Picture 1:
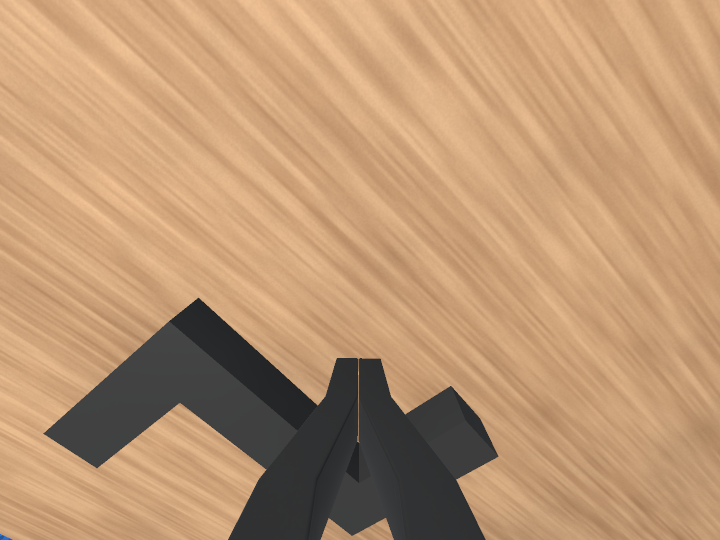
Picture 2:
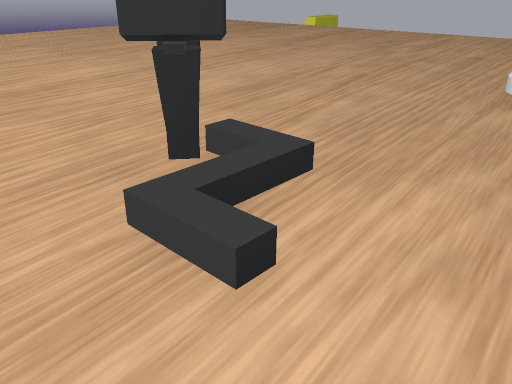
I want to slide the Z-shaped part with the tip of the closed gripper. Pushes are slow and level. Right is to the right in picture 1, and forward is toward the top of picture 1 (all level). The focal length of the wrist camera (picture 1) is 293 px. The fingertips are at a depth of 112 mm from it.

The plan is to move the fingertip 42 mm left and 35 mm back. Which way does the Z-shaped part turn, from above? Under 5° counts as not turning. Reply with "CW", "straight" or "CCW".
straight

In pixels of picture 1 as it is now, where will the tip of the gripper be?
(257, 447)

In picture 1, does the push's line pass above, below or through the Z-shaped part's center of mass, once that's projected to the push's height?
Through it

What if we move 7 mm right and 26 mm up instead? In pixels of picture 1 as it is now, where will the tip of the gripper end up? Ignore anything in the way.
(379, 437)

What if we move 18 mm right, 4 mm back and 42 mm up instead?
(430, 506)
